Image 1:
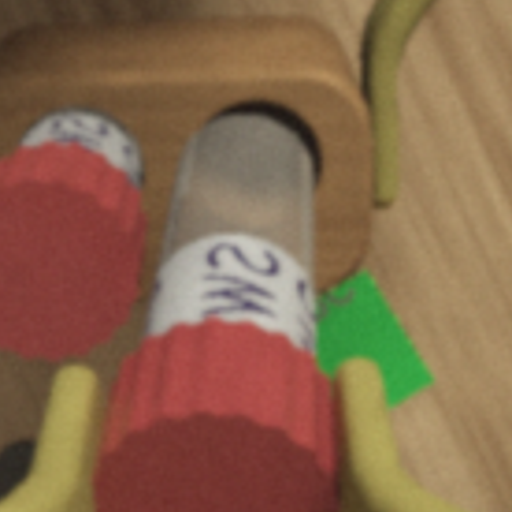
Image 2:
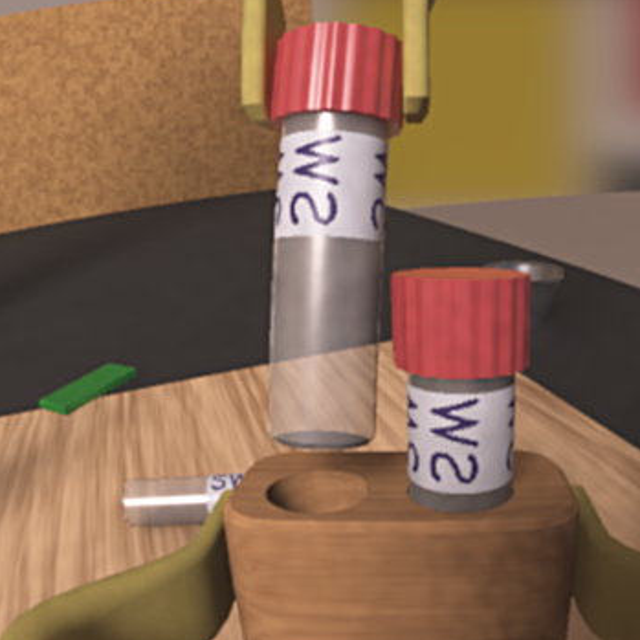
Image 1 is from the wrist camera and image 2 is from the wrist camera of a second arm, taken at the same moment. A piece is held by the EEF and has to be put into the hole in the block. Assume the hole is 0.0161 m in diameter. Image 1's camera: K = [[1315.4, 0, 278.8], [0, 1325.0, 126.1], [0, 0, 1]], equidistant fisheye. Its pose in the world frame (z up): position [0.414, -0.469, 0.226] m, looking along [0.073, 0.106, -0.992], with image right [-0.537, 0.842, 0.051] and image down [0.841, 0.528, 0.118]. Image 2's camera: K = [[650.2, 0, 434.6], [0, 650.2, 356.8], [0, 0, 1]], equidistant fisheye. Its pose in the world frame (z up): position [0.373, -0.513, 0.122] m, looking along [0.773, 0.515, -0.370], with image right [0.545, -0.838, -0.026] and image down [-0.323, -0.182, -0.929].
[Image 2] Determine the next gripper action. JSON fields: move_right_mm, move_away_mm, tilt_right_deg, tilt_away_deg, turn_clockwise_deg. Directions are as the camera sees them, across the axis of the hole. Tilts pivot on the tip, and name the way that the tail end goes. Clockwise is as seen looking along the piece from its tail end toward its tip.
{"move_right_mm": -1.2, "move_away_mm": 1.9, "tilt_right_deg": -4, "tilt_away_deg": -7, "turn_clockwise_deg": 0}

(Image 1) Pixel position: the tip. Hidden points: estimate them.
x=245, y=174

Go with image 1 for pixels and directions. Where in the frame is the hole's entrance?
x=257, y=163

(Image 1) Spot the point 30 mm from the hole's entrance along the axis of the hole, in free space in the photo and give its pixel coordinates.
x=262, y=256

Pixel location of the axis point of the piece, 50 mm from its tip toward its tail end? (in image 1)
x=219, y=446

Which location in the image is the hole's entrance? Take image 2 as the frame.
x=317, y=490

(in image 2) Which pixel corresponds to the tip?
x=322, y=439

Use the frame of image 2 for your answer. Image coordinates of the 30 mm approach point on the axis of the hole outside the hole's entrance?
x=306, y=293

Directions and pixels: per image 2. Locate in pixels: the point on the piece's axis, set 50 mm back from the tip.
x=338, y=98

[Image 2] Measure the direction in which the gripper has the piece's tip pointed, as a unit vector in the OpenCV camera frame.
[-0.05, 1.00, 0.08]

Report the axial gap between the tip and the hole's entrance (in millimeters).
8.8 mm

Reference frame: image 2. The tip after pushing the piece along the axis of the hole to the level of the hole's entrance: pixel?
x=325, y=494

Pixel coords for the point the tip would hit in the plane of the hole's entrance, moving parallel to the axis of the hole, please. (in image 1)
x=244, y=151
